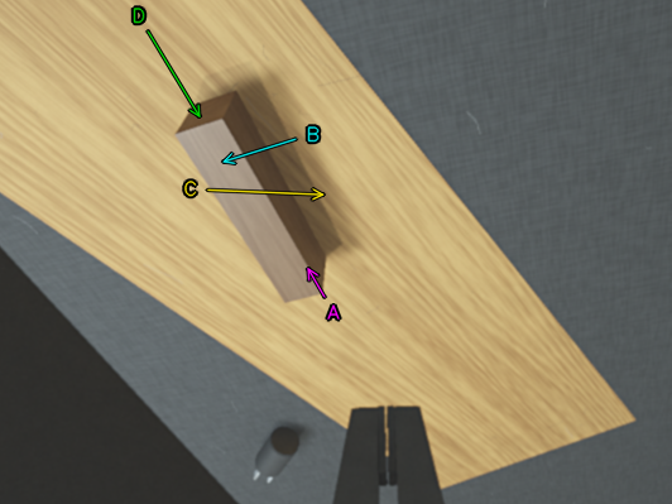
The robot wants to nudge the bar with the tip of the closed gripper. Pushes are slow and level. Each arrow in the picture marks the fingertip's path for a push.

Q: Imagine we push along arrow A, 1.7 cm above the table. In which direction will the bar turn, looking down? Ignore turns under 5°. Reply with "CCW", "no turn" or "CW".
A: no turn
